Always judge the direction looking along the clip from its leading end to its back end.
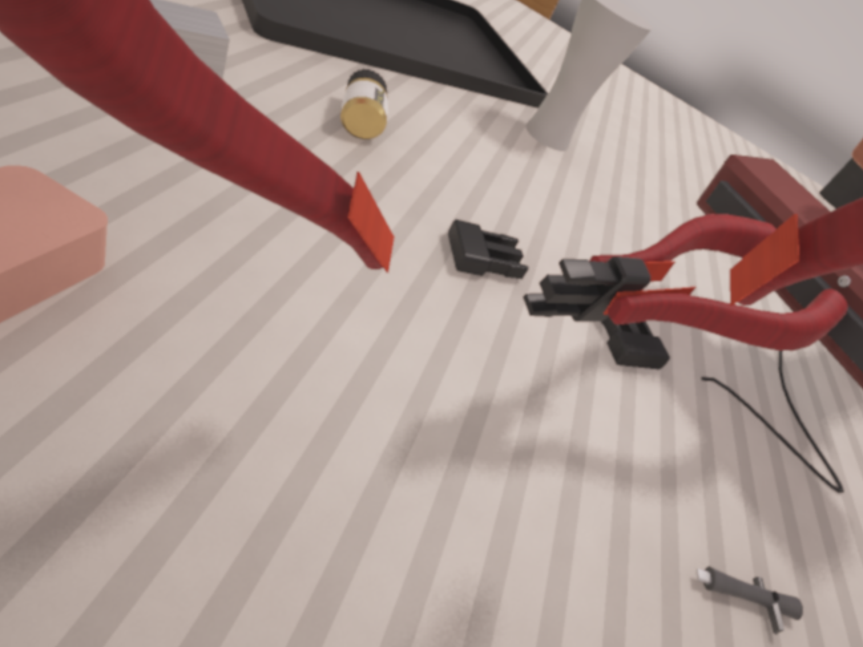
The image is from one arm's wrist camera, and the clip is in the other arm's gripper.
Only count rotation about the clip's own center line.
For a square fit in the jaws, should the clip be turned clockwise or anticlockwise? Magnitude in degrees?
12 deg anticlockwise

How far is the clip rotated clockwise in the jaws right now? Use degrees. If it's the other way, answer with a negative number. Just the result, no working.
12
